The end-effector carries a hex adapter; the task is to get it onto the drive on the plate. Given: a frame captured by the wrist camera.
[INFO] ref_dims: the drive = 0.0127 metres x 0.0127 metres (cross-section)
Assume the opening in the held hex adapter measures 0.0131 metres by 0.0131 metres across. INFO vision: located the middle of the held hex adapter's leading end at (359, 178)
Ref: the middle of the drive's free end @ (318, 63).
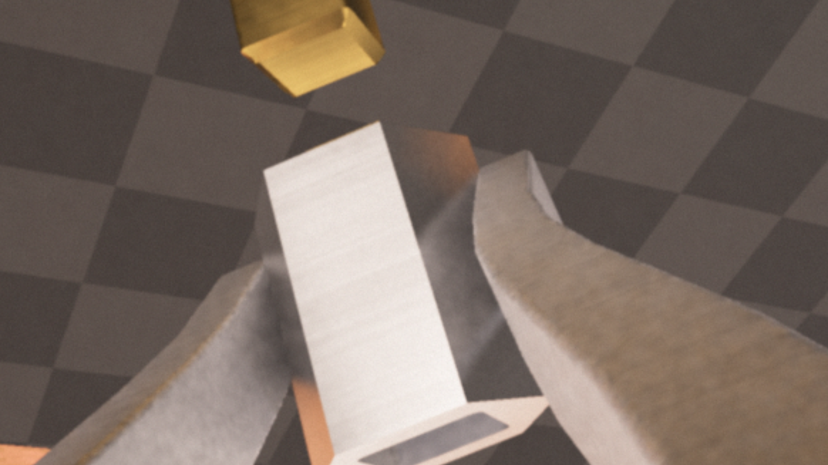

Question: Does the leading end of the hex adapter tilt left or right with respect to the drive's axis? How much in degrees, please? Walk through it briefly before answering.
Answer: Leading end at (359, 178)
30 mm back along its center line: (436, 441)
If it were straight, that would be at (431, 443)
The difference has a component of 5.3 px right
At about 10.13 px/mm, that's 5.3 / 10.13 = 0.5 mm
Its rear end leans asin(0.5 / 30) = 1° that way, so its leading end points left
Final answer: 1° left
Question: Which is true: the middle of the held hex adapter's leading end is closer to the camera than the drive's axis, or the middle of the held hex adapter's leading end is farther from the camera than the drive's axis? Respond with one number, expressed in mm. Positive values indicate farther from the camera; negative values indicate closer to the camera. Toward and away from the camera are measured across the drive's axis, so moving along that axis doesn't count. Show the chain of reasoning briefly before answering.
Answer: Leading end at (359, 178), drive at (318, 63)
Gap along the axis ≈ 11.4 mm
Pushed straight on, it lands at (335, 92)
Its miss has a component of 32.2 px farther from the camera
Scale that way ≈ 4.29 px/mm
Offset = 32.2 / 4.29 = 7.5 mm
Final answer: 7.5
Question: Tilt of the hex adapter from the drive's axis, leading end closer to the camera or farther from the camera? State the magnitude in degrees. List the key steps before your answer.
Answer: Leading end at (359, 178)
30 mm back along its center line: (436, 441)
If it were straight, that would be at (431, 443)
The difference has a component of 1.1 px closer to the camera
At about 1.85 px/mm, that's 1.1 / 1.85 = 0.6 mm
Its rear end leans asin(0.6 / 30) = 1° that way, so its leading end points farther from the camera
Final answer: 1° farther
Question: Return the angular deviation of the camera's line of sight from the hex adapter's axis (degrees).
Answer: 65
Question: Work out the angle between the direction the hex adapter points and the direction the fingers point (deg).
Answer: 53
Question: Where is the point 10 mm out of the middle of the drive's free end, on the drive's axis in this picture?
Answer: (340, 142)
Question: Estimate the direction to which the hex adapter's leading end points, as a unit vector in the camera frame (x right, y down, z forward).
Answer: [-0.32, -0.84, 0.45]
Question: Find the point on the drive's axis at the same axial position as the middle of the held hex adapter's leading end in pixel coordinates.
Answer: (343, 153)
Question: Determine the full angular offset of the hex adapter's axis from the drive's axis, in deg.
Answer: 1
